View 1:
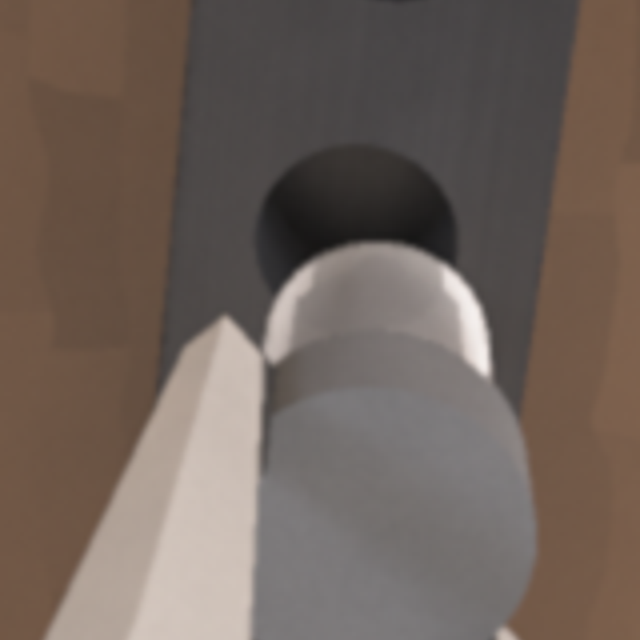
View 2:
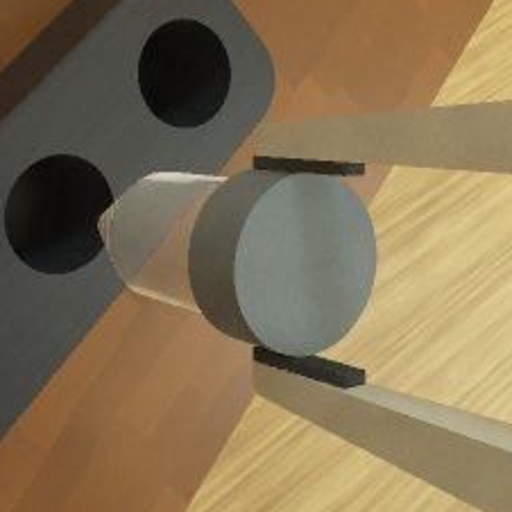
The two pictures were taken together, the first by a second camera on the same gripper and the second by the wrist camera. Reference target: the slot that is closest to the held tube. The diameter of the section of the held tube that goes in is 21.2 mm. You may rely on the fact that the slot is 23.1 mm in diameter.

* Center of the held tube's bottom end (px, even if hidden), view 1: [378, 277]
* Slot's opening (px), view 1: [356, 242]
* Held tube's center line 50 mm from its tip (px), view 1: [372, 496]
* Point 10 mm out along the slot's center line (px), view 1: [354, 272]
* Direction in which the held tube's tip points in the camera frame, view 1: [0.02, -0.27, 0.96]
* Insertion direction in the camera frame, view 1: [0.02, -0.27, 0.96]
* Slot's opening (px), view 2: [61, 214]
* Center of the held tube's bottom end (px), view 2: [110, 224]
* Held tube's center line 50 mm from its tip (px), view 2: [277, 257]
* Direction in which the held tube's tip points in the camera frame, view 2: [-0.60, 0.01, 0.80]
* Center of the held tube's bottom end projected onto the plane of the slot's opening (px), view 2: [74, 216]
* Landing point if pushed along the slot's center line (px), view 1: [379, 232]
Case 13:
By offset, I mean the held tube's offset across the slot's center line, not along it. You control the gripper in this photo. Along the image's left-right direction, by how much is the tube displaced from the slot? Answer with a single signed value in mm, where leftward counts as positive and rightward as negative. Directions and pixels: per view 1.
-2.5 mm
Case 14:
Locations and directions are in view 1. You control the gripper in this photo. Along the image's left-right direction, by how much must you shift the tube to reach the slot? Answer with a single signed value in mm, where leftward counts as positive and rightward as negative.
+2.5 mm
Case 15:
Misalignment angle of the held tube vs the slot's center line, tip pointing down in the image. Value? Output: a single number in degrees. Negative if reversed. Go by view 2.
0
